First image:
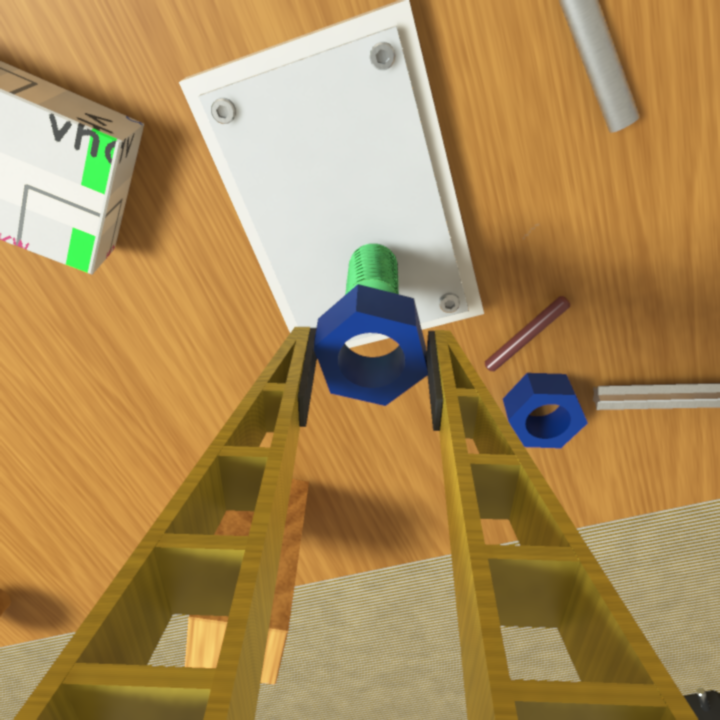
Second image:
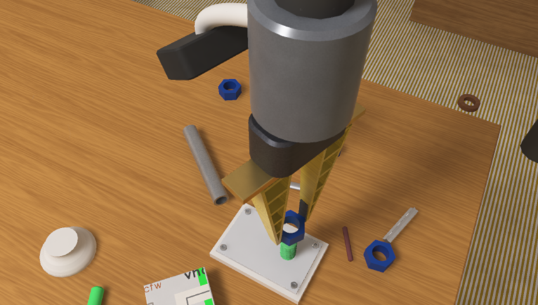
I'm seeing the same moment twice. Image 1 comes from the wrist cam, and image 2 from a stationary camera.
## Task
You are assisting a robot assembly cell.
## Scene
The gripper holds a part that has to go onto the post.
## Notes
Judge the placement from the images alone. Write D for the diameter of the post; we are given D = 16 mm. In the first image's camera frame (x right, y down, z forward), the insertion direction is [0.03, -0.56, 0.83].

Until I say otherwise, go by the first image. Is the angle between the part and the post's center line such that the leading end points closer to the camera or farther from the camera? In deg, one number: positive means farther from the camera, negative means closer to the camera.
-2
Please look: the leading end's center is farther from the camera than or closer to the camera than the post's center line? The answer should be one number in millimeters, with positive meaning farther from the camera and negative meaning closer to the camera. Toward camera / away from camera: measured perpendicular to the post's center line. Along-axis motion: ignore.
-1.1
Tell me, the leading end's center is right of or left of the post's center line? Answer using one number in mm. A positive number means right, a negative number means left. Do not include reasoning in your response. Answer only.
0.4
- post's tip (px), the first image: [371, 303]
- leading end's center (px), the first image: [372, 331]
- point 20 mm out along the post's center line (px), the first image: [370, 340]
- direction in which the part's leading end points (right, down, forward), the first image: [0.03, -0.58, 0.81]
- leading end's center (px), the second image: [289, 231]
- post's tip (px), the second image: [289, 241]
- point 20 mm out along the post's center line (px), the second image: [290, 230]
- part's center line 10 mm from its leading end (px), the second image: [290, 226]
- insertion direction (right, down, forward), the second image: [-0.01, 0.61, 0.79]
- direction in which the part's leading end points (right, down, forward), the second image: [-0.03, 0.59, 0.80]
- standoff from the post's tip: 16.9 mm
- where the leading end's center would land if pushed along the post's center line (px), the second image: [288, 240]
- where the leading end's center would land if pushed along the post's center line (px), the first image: [373, 300]
